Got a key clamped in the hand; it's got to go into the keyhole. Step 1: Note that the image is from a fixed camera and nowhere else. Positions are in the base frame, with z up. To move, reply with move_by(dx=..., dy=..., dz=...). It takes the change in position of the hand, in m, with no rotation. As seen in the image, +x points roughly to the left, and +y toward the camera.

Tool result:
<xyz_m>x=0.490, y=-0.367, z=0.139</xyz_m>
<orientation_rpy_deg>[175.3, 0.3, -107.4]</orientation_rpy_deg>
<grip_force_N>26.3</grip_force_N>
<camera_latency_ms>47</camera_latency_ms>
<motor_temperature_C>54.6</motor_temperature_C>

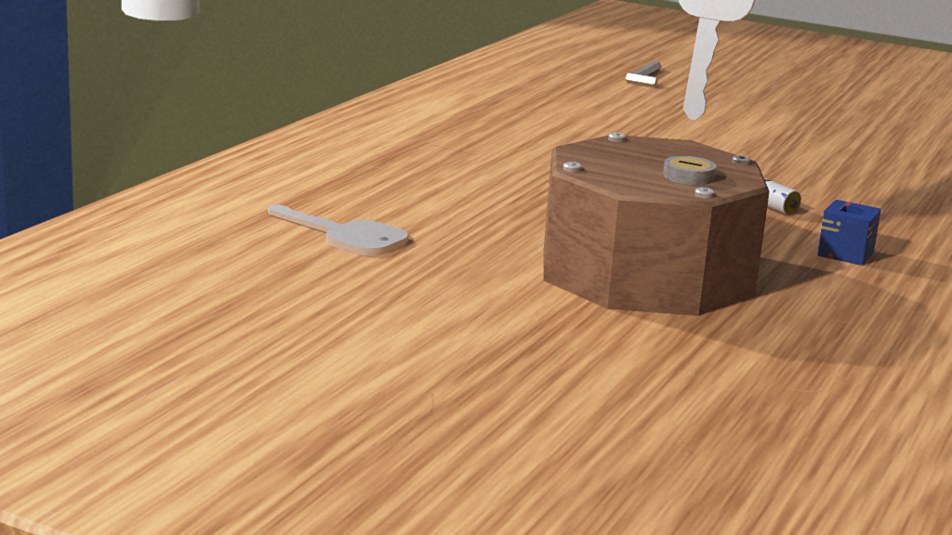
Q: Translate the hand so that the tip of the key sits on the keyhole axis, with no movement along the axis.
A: move_by(dx=-0.001, dy=0.000, dz=0.000)
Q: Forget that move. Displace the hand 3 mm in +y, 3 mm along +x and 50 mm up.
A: move_by(dx=0.003, dy=0.003, dz=0.050)
